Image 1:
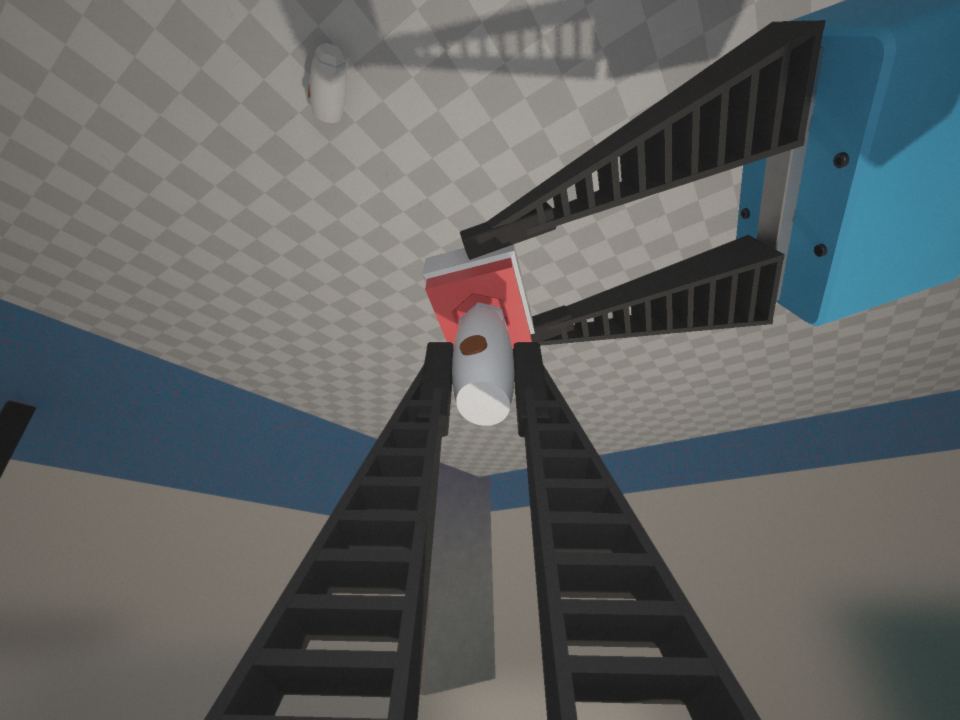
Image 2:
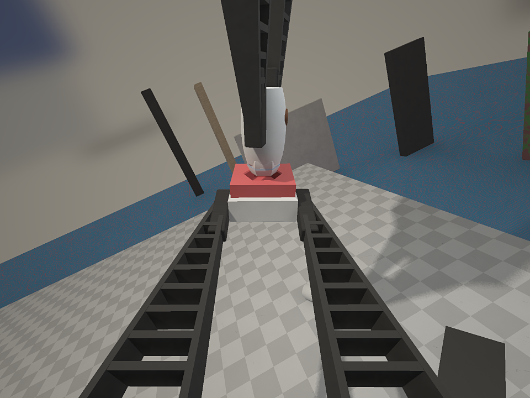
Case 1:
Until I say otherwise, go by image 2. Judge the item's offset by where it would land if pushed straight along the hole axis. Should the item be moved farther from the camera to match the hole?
Yes
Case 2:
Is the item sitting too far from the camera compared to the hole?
No
